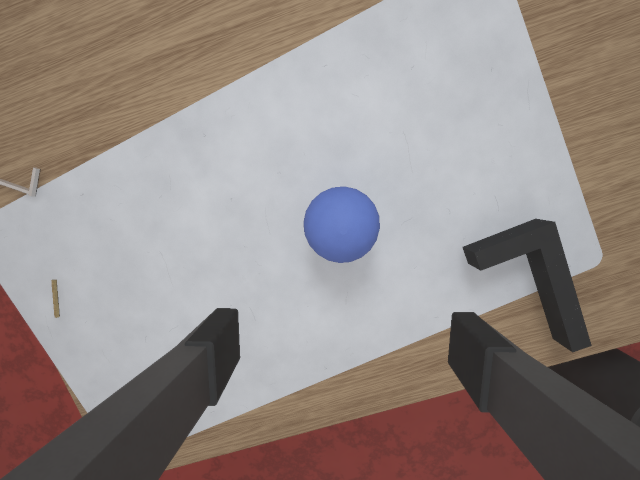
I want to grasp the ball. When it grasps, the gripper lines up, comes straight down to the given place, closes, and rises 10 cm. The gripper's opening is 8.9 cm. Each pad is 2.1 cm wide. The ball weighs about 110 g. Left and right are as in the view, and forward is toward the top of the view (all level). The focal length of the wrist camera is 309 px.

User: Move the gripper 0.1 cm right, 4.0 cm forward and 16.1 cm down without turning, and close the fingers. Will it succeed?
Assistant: Yes.
